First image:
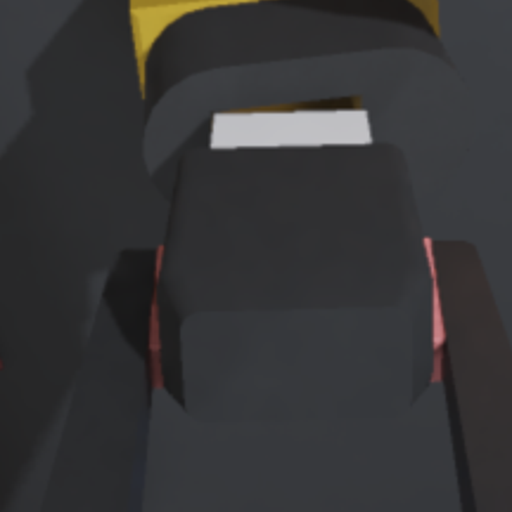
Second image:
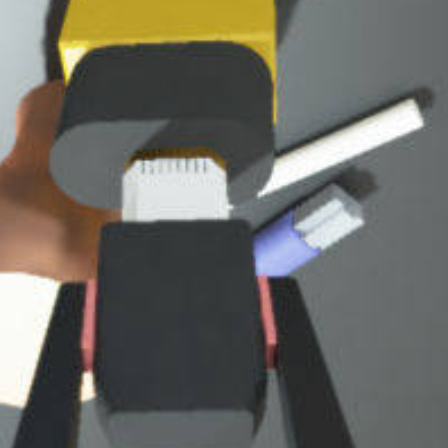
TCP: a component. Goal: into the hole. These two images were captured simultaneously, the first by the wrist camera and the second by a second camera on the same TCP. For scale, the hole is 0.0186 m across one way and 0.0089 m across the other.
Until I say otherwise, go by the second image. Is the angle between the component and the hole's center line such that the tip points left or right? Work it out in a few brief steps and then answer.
Tip at (174, 176)
50 mm back along its center line: (180, 410)
If it were straight, that would be at (152, 403)
The difference has a component of 29.2 px right
At about 7.0 px/mm, that's 29.2 / 7.0 = 4.2 mm
Its rear end leans asin(4.2 / 50) = 5° that way, so its tip points left
=> Left
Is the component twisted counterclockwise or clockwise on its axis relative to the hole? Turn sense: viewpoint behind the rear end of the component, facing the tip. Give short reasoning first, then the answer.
Across its tip, its midline runs from (123, 177) to (224, 175)
Matched to the hole, that would run from (124, 180) to (224, 172)
So it's rolled about 4° clockwise
=> Clockwise
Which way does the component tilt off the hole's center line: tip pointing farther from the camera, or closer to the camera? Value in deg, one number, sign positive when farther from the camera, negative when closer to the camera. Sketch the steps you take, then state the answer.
If it were straight, the component would be seen about 40° from end-on
It's seen about 42° from end-on
Its rear end leans 42 - 40 = 2° farther from the camera, so its tip points closer to the camera
=> -2
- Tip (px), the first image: (291, 144)
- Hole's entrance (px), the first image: (288, 136)
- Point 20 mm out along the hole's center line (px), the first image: (305, 205)
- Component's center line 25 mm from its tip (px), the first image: (293, 229)
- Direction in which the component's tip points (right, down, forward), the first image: [0.00, -0.38, 0.93]
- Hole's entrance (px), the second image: (175, 167)
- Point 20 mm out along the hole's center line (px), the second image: (167, 243)
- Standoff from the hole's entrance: 2.6 mm
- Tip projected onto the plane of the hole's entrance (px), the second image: (175, 167)
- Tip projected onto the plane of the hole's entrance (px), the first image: (289, 136)
